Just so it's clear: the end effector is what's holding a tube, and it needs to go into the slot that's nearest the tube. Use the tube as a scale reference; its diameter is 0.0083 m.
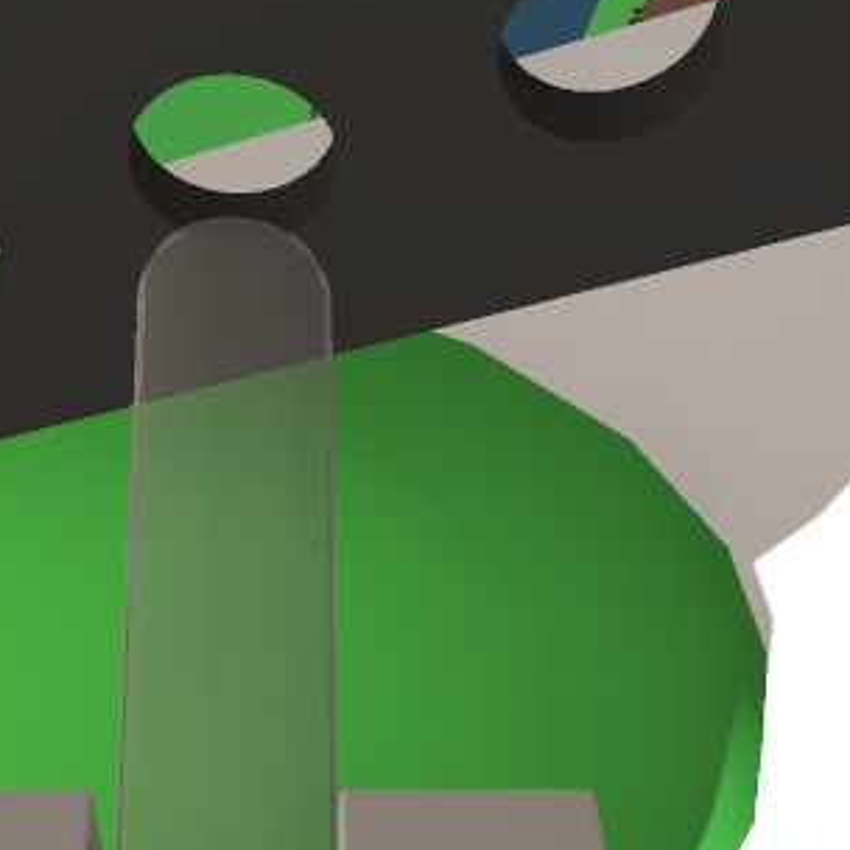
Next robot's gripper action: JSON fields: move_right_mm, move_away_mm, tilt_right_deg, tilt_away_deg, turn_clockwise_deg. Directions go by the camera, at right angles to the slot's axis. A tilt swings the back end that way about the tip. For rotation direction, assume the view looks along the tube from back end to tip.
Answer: {"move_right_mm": -0.2, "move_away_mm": 0.2, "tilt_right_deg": 0, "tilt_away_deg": 0, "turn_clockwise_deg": 0}
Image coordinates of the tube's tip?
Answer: (235, 283)
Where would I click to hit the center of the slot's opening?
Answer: (233, 162)
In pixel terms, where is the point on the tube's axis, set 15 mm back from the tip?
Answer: (230, 576)
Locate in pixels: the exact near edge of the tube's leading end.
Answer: (236, 217)
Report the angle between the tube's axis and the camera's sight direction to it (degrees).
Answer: 47
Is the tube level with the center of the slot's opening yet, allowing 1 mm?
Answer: No
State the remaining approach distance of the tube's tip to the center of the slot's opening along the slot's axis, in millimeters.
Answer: 7.0 mm
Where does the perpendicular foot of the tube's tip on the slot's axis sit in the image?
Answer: (231, 286)
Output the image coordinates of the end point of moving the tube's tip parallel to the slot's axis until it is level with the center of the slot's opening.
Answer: (237, 159)
